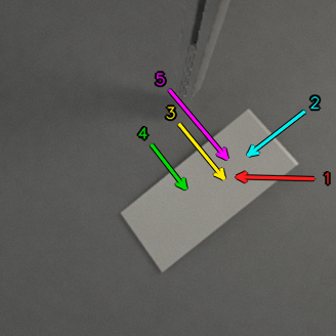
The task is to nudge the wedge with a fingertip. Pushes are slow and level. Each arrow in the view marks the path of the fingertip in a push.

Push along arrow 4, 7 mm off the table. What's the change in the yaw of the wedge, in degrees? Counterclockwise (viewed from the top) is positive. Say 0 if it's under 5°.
20
